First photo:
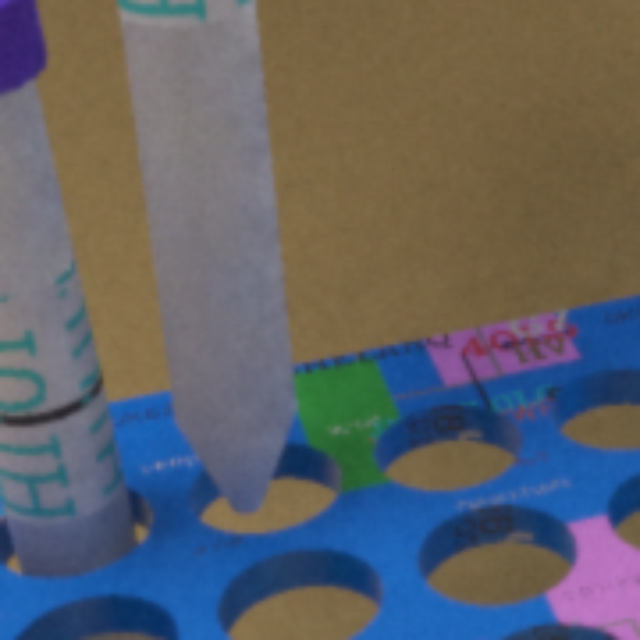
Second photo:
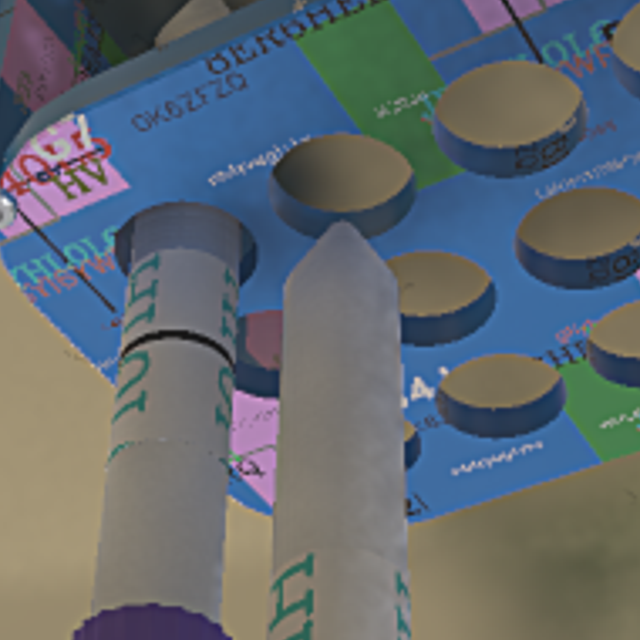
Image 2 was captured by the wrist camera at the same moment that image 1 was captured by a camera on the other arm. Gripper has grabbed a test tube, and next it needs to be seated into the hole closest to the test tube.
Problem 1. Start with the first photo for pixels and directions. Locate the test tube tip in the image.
(247, 506)

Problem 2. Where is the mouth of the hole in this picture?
(265, 486)

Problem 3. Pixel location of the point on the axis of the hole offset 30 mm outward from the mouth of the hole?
(217, 204)

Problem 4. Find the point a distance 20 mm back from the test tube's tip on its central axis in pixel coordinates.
(223, 306)

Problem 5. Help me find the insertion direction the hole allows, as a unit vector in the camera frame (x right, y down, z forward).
[0.03, 0.83, 0.56]

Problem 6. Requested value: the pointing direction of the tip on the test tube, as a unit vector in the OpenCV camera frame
[0.01, 0.90, 0.44]

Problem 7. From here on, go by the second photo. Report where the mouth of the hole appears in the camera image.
(342, 189)

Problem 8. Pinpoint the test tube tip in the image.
(342, 232)

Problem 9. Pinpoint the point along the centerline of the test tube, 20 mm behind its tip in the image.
(341, 368)

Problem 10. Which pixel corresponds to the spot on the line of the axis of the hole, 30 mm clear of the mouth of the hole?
(342, 434)

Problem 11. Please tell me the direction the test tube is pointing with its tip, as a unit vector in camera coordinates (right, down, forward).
[0.01, -0.62, 0.79]

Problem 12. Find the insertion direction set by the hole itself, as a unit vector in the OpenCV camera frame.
[0.00, -0.72, 0.70]

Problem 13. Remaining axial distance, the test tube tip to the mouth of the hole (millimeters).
1.1 mm

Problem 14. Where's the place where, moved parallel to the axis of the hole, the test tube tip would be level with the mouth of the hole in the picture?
(342, 224)

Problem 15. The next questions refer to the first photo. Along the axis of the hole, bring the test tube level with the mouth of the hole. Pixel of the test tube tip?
(249, 516)

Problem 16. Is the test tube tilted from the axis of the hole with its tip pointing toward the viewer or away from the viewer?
toward

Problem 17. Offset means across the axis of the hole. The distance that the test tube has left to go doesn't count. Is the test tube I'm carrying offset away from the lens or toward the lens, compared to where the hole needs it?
It's offset toward the lens.

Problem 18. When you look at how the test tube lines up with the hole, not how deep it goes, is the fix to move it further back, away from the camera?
Yes

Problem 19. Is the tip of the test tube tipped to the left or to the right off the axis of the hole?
left

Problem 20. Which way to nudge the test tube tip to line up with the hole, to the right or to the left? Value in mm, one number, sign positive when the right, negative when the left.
2.0

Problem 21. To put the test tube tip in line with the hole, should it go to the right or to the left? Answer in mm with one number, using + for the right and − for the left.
2.0

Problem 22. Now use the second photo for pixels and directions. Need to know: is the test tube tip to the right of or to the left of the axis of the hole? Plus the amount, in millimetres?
0.0 mm
